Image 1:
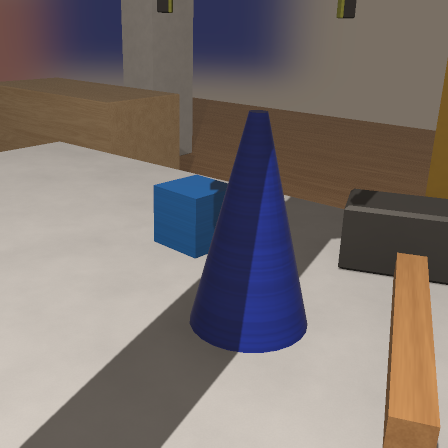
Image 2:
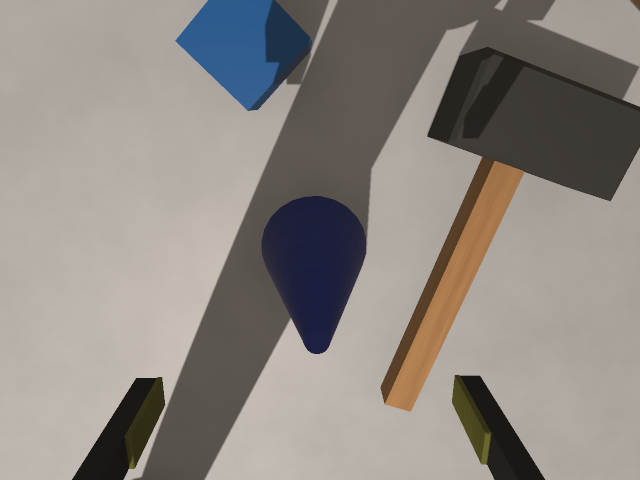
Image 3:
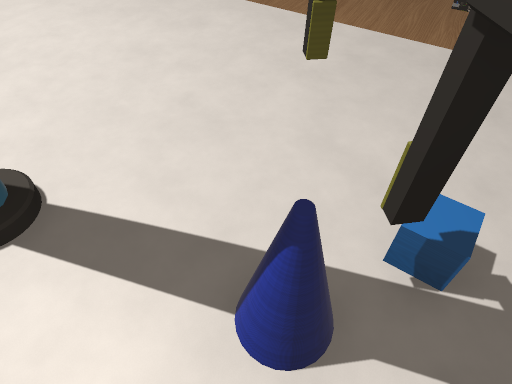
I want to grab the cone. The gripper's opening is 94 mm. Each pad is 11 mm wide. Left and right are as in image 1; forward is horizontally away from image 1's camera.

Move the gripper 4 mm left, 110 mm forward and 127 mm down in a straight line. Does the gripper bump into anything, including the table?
No.
